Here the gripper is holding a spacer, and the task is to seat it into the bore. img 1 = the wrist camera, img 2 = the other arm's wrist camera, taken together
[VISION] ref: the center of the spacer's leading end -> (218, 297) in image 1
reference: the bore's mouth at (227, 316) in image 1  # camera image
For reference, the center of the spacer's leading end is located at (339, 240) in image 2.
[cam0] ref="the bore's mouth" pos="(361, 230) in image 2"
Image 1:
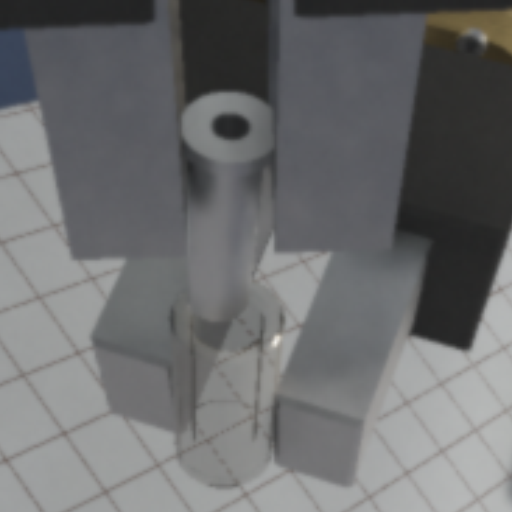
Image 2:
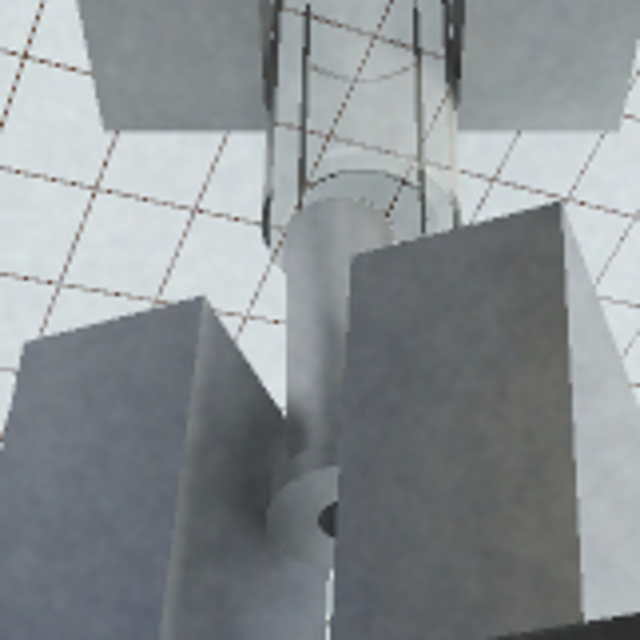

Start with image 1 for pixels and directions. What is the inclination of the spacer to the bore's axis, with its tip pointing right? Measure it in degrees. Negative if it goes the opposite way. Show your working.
Tip at (218, 297)
20 mm back along its center line: (226, 183)
If it were straight, that would be at (219, 184)
The difference has a component of 6.7 px right
At about 8.2 px/mm, that's 6.7 / 8.2 = 0.8 mm
Its tail end leans asin(0.8 / 20) = 2° that way, so its tip points left
Answer: -2

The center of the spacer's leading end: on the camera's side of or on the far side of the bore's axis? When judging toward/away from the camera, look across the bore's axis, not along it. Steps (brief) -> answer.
Image 1: tip at (218, 297), bore at (227, 316)
Image 2: tip at (339, 240), bore at (361, 230)
Let g be the gap along the axis, d the offset away from image 1's camera, and s the offset to the right in image 1
s ≈ -1.3 mm
In image 1 it looks 2.5 mm out along the axis: 0.66 g + 0.75 d = 2.5
In image 2 it looks 0.7 mm out along the axis: 0.67 g - 0.7 d - 0.25 s = 0.7
Solving: g = 2.1 mm, d = 1.5 mm
Answer: far side

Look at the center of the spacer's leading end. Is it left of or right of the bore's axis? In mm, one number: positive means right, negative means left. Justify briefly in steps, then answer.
Tip at (218, 297), bore at (227, 316)
Gap along the axis ≈ 2.1 mm
Pushed straight in, it lands at (218, 308)
Its miss has a component of 9.5 px left
Scale that way ≈ 7.16 px/mm
Offset = 9.5 / 7.16 = 1.3 mm
Answer: -1.3
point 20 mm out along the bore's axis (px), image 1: (230, 206)
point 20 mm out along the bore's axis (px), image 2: (361, 418)
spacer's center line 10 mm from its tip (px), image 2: (343, 329)
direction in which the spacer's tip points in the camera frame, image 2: [-0.04, -0.81, 0.59]
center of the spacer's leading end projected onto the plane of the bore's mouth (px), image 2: (339, 221)

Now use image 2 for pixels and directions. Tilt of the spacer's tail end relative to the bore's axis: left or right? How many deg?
2° right
